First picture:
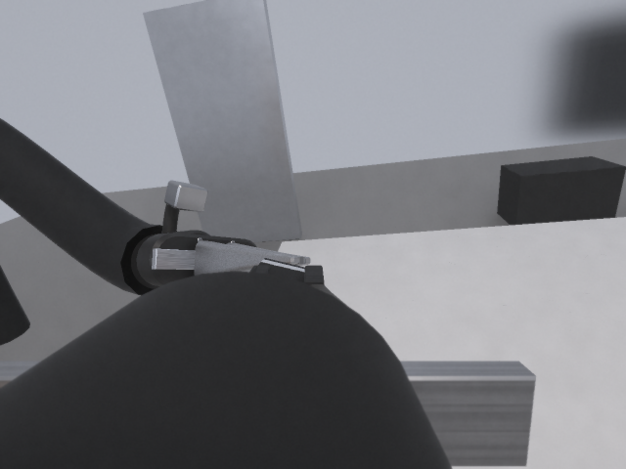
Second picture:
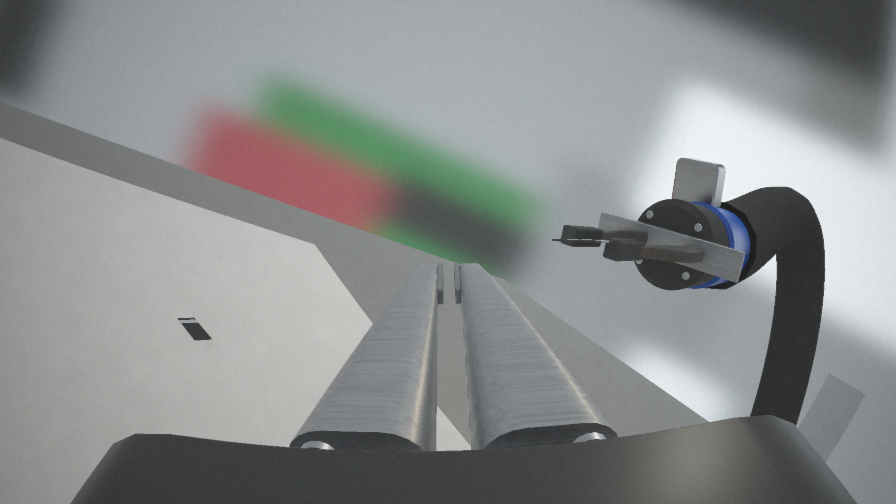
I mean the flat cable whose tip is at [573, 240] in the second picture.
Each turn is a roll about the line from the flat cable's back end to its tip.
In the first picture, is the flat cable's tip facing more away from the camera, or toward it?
away
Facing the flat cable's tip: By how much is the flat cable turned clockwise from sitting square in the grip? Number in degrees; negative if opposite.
-13
